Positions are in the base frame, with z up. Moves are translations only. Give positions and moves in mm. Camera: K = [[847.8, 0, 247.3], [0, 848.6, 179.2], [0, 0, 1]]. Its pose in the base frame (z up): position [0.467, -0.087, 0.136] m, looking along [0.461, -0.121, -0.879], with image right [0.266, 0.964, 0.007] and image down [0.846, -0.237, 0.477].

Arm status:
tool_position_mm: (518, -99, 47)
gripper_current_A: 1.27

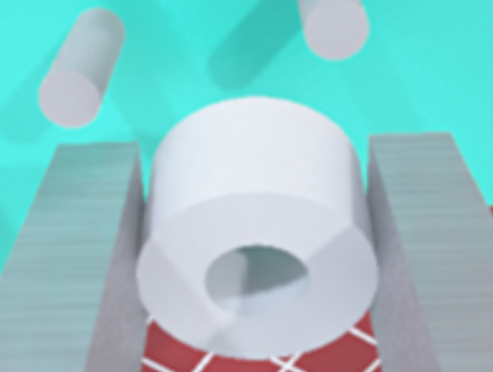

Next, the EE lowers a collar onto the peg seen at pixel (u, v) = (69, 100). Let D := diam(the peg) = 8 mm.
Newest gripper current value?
1.27 A
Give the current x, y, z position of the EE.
(518, -99, 47)
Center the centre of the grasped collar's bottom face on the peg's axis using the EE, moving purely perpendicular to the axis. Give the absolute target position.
(504, -120, 47)
